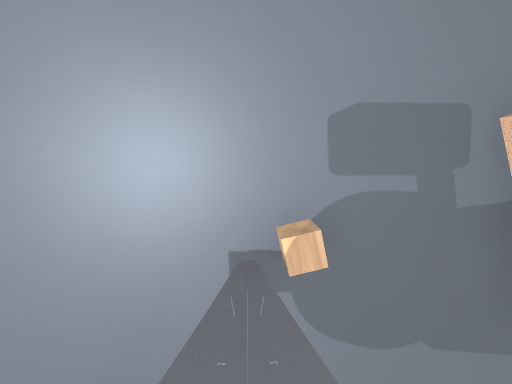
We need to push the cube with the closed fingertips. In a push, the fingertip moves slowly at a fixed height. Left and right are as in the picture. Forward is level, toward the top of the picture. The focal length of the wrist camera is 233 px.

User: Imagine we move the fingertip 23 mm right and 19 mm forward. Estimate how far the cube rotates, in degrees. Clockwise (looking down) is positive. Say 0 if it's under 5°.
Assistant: 32

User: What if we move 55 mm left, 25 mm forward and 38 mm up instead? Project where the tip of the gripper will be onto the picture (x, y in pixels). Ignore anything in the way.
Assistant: [104, 251]

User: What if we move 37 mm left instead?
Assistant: [181, 264]
